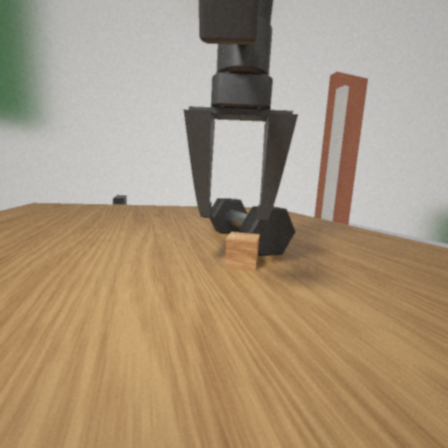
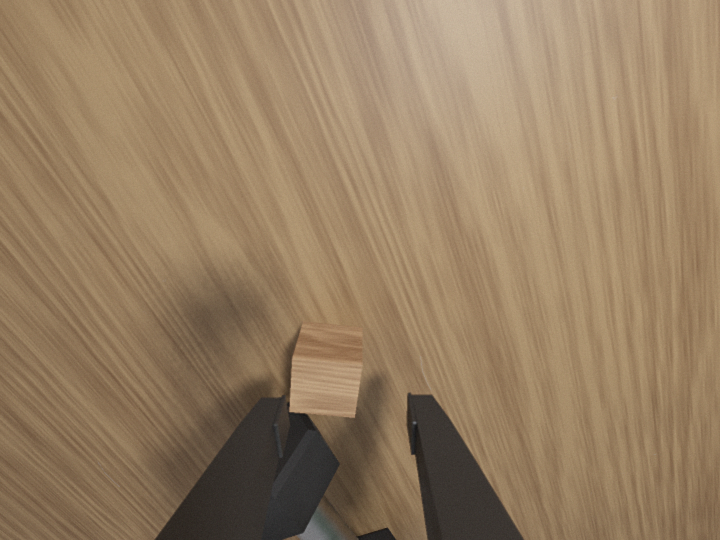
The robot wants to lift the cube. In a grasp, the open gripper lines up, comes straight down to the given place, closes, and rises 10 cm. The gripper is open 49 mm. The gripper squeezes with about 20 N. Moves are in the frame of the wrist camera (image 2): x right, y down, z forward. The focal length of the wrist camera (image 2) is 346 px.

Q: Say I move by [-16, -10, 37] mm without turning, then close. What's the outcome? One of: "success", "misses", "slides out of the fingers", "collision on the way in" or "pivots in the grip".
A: success

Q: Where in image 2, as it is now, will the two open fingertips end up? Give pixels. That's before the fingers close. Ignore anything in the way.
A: [272, 362] and [366, 361]

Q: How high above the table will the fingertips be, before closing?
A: 13 mm

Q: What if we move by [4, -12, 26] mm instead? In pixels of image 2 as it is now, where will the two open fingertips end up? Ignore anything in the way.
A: [306, 364] and [406, 362]

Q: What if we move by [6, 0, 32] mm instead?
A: [313, 384] and [410, 382]

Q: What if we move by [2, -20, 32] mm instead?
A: [304, 345] and [401, 343]
